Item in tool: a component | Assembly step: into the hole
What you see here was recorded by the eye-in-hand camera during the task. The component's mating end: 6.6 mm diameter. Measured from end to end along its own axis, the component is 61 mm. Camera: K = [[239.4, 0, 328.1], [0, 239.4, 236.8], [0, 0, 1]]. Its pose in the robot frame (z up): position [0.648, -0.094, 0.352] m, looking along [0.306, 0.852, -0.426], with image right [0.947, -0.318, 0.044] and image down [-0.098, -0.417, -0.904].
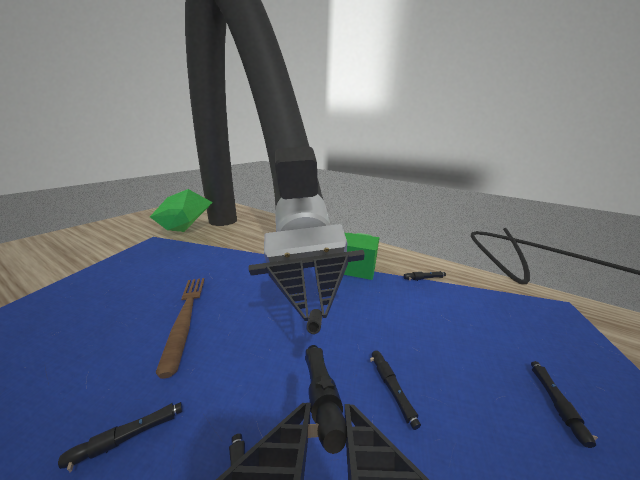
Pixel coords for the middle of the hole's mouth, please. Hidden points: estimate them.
(313, 327)
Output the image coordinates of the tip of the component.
(312, 350)
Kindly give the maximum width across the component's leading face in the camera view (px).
12 px
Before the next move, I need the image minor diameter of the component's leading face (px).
11 px
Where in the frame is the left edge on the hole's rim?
(308, 326)
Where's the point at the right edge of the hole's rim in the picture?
(318, 328)
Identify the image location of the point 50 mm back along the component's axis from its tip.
(328, 414)
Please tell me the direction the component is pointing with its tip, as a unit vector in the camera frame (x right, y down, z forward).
[-0.17, 0.03, 0.99]
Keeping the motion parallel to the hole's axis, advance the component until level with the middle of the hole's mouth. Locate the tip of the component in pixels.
(315, 332)
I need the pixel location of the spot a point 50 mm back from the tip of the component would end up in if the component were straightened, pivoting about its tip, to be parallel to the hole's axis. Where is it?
(301, 422)
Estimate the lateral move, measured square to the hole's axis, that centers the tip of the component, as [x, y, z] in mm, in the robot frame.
[-1.2, 1.8, 2.8]
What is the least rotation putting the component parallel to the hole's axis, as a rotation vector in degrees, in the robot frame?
[1, -5, -9]
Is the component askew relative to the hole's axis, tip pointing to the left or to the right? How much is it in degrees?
left, 10.0°
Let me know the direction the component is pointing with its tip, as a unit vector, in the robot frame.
[0.14, 0.88, -0.45]
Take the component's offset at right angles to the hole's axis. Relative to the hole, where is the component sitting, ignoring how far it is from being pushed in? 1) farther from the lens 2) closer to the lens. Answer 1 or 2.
1
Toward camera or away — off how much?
2.9 mm away from the camera.
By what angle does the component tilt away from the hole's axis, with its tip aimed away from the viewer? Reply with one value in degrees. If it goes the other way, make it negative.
4.0
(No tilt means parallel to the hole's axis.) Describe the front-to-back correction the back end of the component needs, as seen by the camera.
Leaning away from the camera
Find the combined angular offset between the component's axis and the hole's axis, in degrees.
10.8°
